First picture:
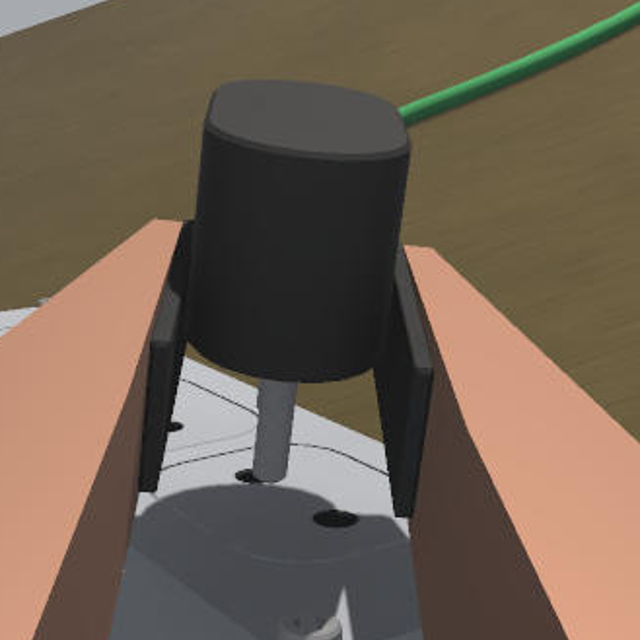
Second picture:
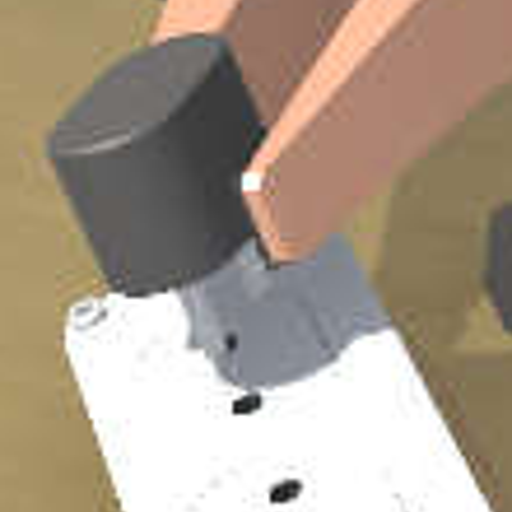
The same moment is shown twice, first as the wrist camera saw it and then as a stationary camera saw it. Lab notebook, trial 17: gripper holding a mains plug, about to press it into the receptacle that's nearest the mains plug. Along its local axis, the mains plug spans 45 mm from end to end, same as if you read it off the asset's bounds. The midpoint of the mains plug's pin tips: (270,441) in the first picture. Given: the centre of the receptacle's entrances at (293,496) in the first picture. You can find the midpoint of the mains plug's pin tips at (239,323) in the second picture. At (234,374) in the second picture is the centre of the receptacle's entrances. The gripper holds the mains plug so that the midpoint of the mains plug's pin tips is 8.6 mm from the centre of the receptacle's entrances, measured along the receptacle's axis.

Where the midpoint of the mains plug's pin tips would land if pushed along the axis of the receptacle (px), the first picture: (270,504)

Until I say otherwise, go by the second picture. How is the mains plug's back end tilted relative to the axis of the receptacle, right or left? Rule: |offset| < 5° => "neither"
neither
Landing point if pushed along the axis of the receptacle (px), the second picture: (256,362)
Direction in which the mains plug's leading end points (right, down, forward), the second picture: [0.35, 0.87, 0.35]
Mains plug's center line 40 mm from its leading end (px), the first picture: (303,151)

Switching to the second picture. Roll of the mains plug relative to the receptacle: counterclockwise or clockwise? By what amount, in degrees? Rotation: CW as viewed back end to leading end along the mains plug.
Clockwise, 34°

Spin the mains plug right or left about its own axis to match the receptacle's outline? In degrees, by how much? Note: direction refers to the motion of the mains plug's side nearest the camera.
Right, 34°

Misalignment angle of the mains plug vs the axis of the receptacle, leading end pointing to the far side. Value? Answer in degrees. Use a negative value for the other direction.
-10

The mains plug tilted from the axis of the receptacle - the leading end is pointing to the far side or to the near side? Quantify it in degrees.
Near side, 10°
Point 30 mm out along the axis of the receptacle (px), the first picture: (295,279)
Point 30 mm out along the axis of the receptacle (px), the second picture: (172,235)
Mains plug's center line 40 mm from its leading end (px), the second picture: (147,116)
